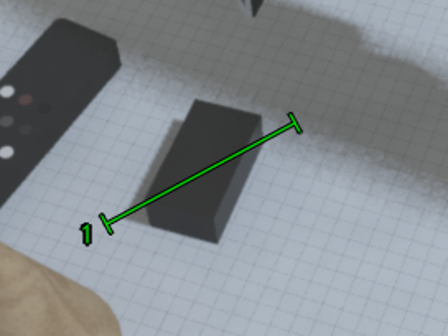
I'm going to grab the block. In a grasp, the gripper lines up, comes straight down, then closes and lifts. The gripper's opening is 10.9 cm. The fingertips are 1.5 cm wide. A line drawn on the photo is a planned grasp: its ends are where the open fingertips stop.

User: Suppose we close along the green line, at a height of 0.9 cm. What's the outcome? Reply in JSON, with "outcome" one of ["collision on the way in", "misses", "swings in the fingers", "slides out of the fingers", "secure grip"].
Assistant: {"outcome": "secure grip"}
